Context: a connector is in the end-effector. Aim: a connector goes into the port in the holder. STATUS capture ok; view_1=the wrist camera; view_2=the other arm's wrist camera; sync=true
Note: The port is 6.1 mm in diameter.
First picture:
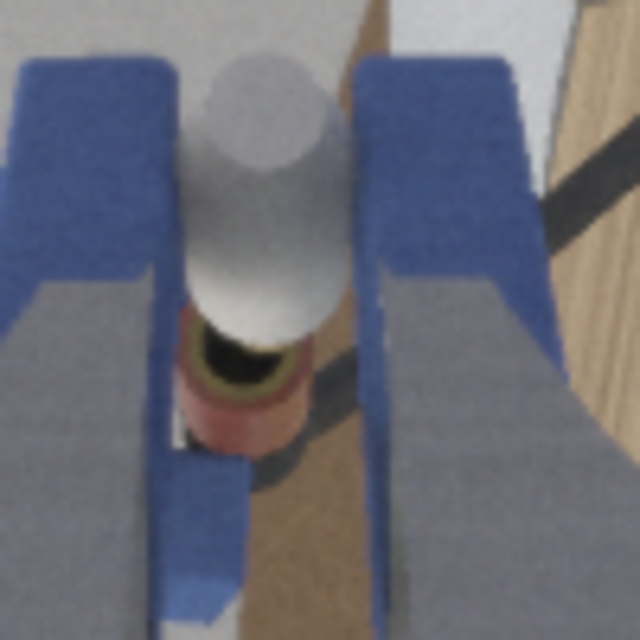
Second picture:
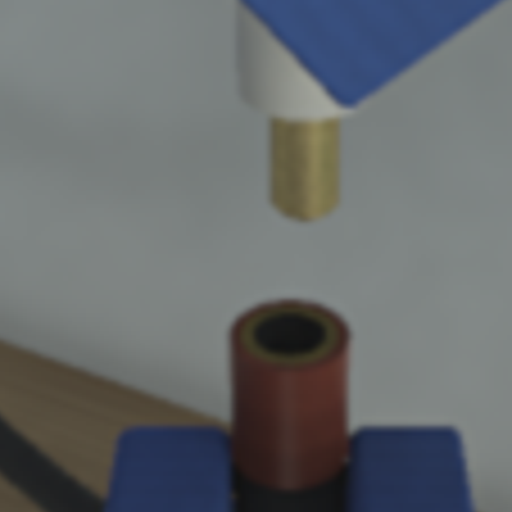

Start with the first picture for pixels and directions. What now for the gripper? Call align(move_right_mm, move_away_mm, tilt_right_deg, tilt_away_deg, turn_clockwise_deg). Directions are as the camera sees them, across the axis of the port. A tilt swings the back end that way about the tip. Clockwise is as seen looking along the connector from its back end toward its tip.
align(-1.7, 1.3, 0, 0, 0)
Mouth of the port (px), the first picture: (243, 343)
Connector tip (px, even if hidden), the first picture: (267, 314)
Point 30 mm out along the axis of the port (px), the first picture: (239, 200)
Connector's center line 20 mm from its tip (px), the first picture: (266, 215)
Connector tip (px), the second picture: (304, 208)
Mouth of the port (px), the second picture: (289, 334)
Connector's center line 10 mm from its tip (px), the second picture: (304, 97)
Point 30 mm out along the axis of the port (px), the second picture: (289, 2)
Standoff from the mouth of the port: 11.0 mm
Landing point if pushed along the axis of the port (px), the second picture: (304, 321)
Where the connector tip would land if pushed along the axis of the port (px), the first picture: (267, 361)
